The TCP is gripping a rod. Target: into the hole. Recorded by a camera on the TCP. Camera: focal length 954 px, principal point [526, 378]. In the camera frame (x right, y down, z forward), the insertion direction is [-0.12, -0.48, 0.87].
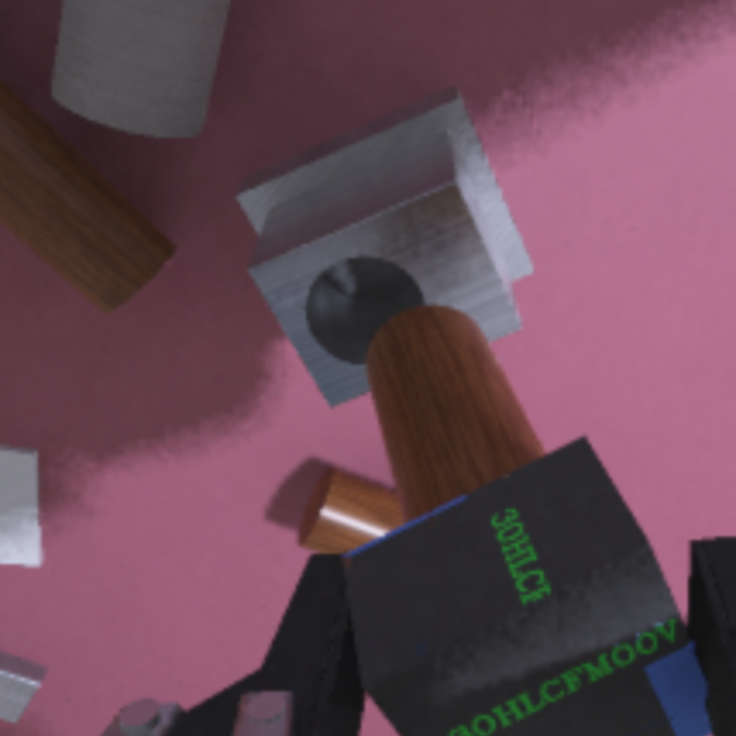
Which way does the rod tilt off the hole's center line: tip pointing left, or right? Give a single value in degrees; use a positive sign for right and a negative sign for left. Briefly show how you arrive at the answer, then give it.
Tip at [428, 362]
50 mm back along its center line: [474, 481]
If it were straight, that would be at [436, 484]
The difference has a component of 38.1 px right
At about 5.28 px/mm, that's 38.1 / 5.28 = 7.2 mm
Its tail end leans asin(7.2 / 50) = 8° that way, so its tip points left
Final answer: -8
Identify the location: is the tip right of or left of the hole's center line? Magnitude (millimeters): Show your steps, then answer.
Tip at [428, 362], hole at [366, 312]
Gap along the axis ≈ 31.0 mm
Pushed straight in, it lands at [424, 307]
Its miss has a component of 58.4 px right
Scale that way ≈ 3.85 px/mm
Offset = 58.4 / 3.85 = 15.2 mm
Final answer: right, 15.2 mm
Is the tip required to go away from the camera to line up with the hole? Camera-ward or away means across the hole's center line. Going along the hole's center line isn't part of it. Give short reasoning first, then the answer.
Tip at [428, 362], hole at [366, 312]
Gap along the axis ≈ 31.0 mm
Pushed straight in, it lands at [424, 307]
Its miss has a component of 5.3 px toward the camera
Scale that way ≈ 3.48 px/mm
Offset = 5.3 / 3.48 = 1.5 mm
Final answer: yes
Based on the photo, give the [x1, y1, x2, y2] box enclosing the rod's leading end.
[365, 305, 489, 416]
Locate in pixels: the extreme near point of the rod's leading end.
[429, 305]
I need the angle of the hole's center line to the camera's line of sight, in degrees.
25 degrees
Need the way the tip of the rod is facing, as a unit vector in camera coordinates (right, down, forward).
[-0.26, -0.47, 0.84]
